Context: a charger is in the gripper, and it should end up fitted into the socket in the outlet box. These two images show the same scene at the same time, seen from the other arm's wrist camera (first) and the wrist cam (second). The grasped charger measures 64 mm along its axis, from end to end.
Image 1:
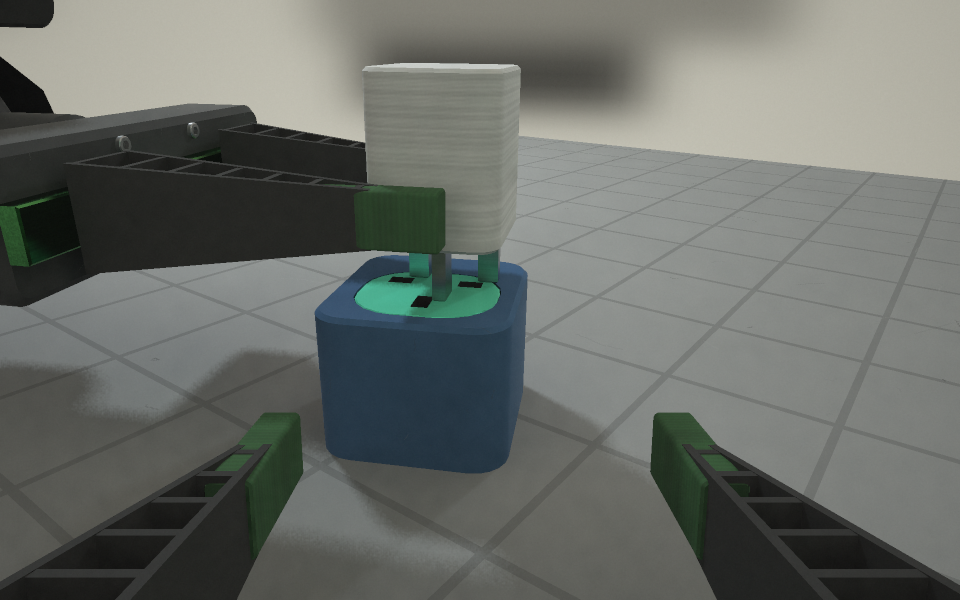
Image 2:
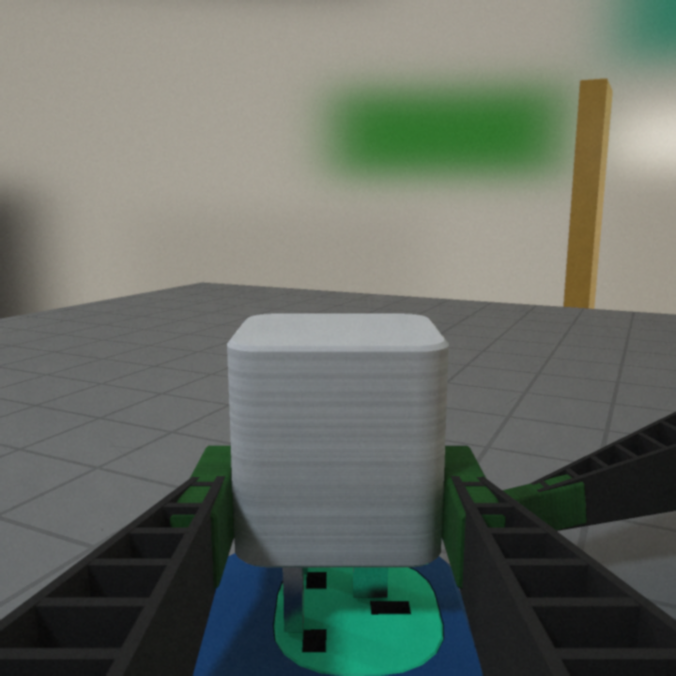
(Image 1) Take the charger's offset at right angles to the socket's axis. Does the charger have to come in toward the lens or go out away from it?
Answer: in

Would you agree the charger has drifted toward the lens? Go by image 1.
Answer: No

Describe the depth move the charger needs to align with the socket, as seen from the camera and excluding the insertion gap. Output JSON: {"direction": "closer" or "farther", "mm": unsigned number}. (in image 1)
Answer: {"direction": "closer", "mm": 3.1}

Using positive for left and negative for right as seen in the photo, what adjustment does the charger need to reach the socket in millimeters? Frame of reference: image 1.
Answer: +5.8 mm

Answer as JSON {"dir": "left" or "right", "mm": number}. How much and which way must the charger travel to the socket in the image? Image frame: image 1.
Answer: {"dir": "left", "mm": 5.8}

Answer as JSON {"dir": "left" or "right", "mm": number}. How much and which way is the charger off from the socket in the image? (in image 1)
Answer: {"dir": "right", "mm": 5.8}
